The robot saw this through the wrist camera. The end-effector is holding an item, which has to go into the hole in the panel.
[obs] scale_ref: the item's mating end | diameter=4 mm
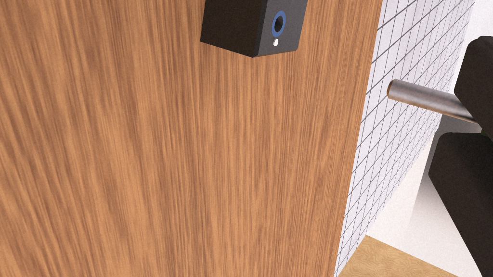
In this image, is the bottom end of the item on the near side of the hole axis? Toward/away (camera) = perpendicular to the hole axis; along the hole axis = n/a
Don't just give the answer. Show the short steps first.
Tip at [389, 87], hole at [278, 23]
Gap along the axis ≈ 41.3 mm
Pushed straight in, it lands at [220, 37]
Its miss has a component of 52.6 px to the near side
Scale that way ≈ 2.02 px/mm
Offset = 52.6 / 2.02 = 26.0 mm
So: yes
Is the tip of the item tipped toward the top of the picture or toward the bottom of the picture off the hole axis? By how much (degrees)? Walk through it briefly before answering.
Tip at [389, 87]
10 mm back along its center line: [441, 102]
If it were straight, that would be at [441, 103]
The difference has a component of 0.8 px toward the top of the picture
At about 5.49 px/mm, that's 0.8 / 5.49 = 0.1 mm
Its rear end leans asin(0.1 / 10) = 1° that way, so its tip points toward the bottom of the picture
So: down, 1°
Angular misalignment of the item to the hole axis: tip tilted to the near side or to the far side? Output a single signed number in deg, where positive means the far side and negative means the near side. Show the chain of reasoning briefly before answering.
If it were straight, the item would be seen about 76° from end-on
It's seen about 79° from end-on
Its rear end leans 79 - 76 = 3° to the far side, so its tip points to the near side
So: -3
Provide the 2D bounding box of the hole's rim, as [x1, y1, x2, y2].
[274, 15, 283, 32]
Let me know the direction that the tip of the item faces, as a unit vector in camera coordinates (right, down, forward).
[-0.85, -0.32, 0.43]
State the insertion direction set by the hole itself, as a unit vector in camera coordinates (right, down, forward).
[-0.82, -0.33, 0.46]
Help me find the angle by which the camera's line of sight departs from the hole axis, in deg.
62°
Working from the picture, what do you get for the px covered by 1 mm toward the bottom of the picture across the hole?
3.7
